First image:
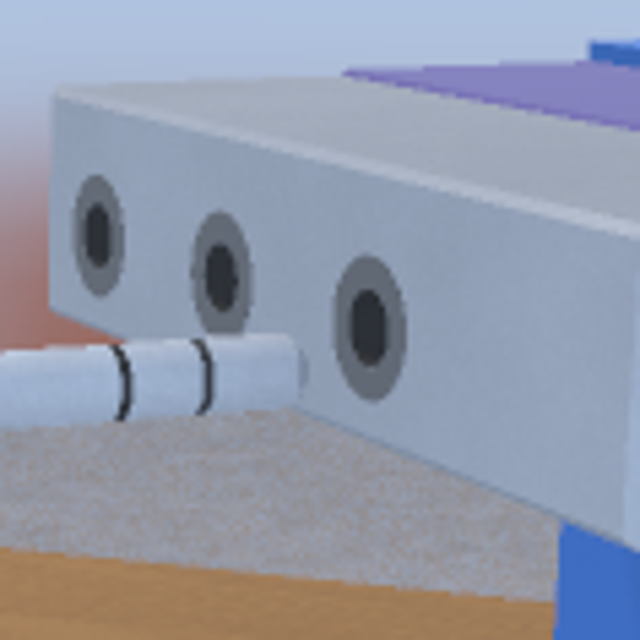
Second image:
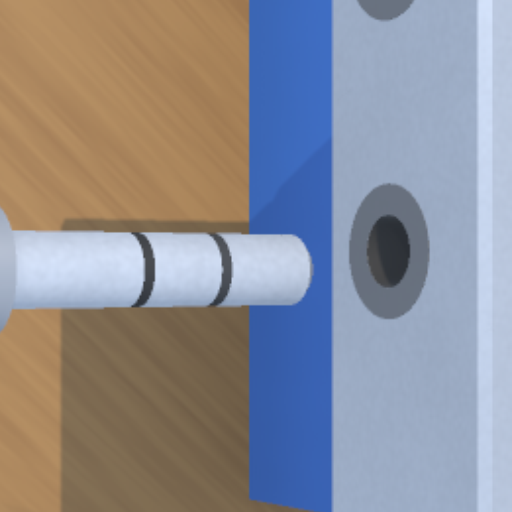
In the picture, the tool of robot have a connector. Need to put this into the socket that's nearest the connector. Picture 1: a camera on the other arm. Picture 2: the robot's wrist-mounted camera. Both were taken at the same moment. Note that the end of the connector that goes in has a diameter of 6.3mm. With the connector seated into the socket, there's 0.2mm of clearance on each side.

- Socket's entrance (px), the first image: (368, 328)
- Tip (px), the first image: (293, 369)
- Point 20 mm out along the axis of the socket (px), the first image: (157, 342)
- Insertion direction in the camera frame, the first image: [0.94, -0.08, 0.33]
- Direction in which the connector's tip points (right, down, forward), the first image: [0.94, -0.08, 0.33]
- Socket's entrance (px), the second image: (388, 251)
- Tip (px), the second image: (299, 269)
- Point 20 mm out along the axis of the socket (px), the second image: (199, 249)
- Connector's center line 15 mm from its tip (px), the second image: (152, 269)
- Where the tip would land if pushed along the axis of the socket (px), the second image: (371, 269)
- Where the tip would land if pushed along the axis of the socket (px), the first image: (377, 363)
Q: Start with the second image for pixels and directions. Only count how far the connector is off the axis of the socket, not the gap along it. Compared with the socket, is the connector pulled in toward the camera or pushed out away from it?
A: Pushed out
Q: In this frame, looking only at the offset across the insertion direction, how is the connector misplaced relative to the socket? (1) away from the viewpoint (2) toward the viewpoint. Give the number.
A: 1
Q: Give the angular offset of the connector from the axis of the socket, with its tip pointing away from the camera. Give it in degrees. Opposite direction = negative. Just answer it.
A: 0
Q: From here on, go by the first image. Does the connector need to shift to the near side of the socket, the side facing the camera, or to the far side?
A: far
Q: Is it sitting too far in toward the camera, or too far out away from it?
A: Too far in toward the camera
